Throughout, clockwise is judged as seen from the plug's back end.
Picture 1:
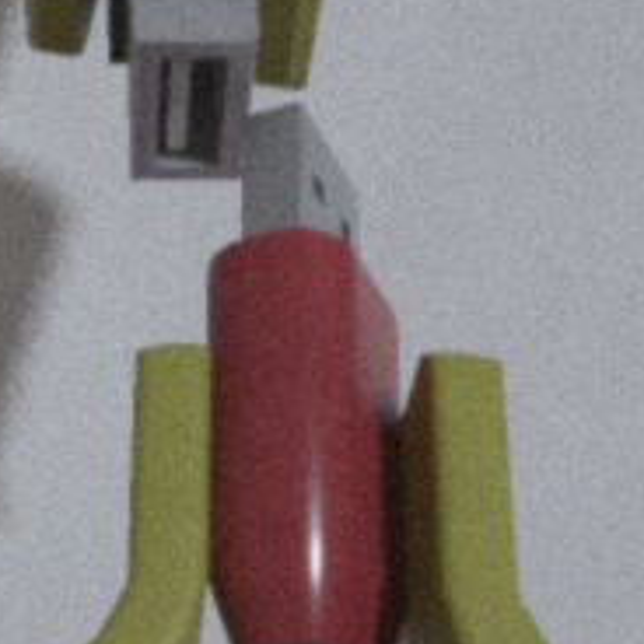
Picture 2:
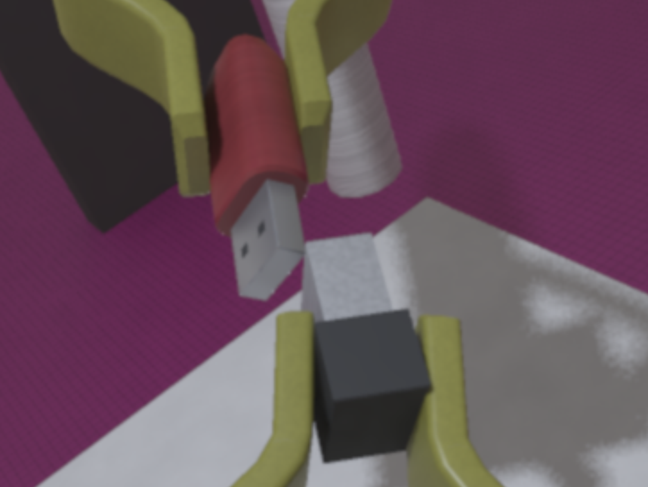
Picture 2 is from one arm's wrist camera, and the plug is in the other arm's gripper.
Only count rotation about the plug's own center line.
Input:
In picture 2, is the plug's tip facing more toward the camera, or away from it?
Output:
Toward
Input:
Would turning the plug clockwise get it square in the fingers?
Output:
Yes
